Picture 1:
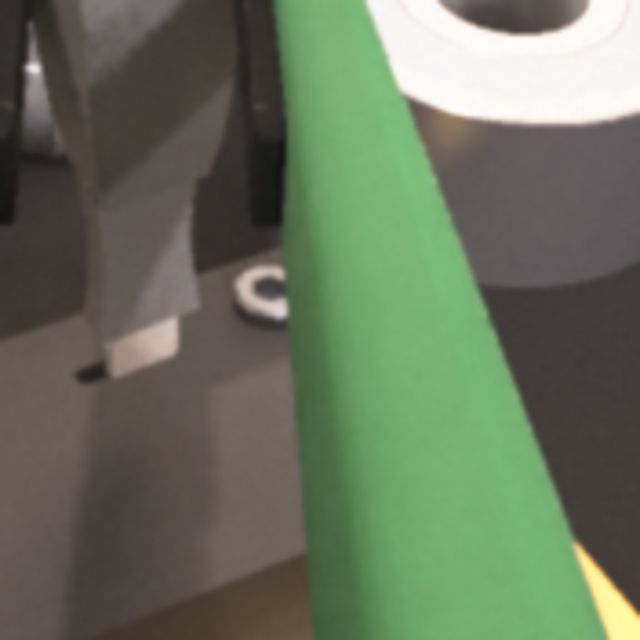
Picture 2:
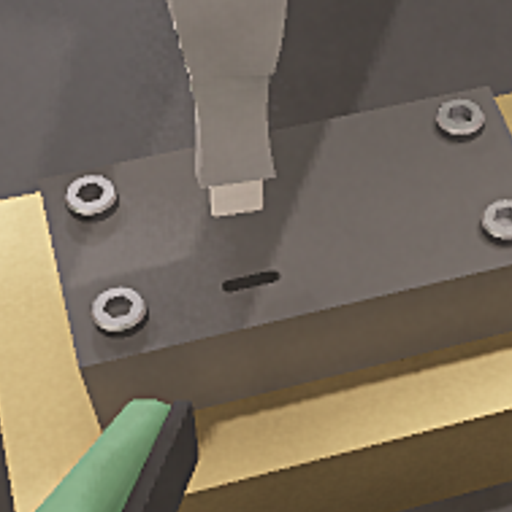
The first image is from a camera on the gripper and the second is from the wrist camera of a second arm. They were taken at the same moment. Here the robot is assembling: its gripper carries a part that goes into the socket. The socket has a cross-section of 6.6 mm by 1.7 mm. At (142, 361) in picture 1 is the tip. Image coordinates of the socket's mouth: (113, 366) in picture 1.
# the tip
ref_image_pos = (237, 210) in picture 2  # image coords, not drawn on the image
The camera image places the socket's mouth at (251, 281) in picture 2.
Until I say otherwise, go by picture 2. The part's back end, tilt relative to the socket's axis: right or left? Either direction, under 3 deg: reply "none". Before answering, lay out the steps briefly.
Tip at (237, 210)
20 mm back along its center line: (227, 64)
If it were straight, that would be at (213, 74)
The difference has a component of 15.1 px right
At about 10.29 px/mm, that's 15.1 / 10.29 = 1.5 mm
Its back end leans asin(1.5 / 20) = 4° that way, so its tip points left
Answer: Right
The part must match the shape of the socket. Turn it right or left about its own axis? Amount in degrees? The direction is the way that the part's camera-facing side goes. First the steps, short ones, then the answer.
Across its tip, its midline runs from (211, 214) to (263, 206)
Matched to the socket, that would run from (211, 214) to (263, 206)
So it's rolled about 0°
Answer: 0 deg
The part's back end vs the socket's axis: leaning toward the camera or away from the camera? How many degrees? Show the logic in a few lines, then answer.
If it were straight, the part would be seen about 42° from end-on
It's seen about 46° from end-on
Its back end leans 46 - 42 = 4° away from the camera, so its tip points toward the camera
Answer: Away, 4 deg
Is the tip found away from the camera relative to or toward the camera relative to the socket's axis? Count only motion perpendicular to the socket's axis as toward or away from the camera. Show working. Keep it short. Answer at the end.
Picture 2: tip at (237, 210), socket at (251, 281)
Picture 1: tip at (142, 361), socket at (113, 366)
Let g be the gap along the axis, d the offset away from picture 2's camera, and s the offset to the right in picture 2
s ≈ -0.1 mm
In picture 2 it looks 7.9 mm out along the axis: 0.64 g + 0.77 d = 7.9
In picture 1 it looks 0.4 mm out along the axis: 0.7 g - 0.66 d - 0.26 s = 0.4
Solving: g = 5.7 mm, d = 5.5 mm
Answer: Away
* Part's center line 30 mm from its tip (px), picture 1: (134, 62)
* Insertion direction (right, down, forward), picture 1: [-0.02, 0.85, 0.53]
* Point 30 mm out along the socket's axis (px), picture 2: (216, 80)
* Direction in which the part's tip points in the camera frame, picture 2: [-0.10, 0.62, 0.77]
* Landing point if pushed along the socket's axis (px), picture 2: (243, 244)
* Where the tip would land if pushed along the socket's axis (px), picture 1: (140, 415)
